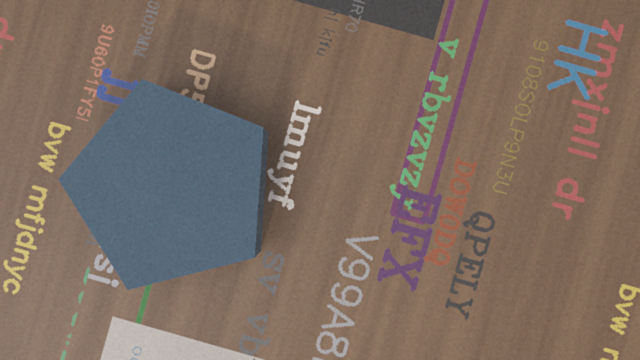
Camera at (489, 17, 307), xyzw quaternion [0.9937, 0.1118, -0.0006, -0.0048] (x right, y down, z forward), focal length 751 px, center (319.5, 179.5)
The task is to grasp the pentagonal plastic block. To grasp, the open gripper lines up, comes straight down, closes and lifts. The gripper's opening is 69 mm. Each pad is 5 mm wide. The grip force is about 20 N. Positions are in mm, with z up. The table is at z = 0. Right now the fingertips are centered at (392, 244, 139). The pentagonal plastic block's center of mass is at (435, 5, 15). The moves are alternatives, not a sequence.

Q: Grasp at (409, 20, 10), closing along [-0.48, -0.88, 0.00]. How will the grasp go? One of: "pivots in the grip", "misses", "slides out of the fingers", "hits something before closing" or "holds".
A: holds

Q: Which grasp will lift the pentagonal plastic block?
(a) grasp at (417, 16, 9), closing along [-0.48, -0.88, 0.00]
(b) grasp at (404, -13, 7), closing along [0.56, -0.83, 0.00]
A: (a)

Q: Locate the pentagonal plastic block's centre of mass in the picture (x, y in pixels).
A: (176, 186)

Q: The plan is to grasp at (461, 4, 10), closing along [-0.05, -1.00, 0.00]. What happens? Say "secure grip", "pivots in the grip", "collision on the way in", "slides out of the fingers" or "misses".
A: secure grip
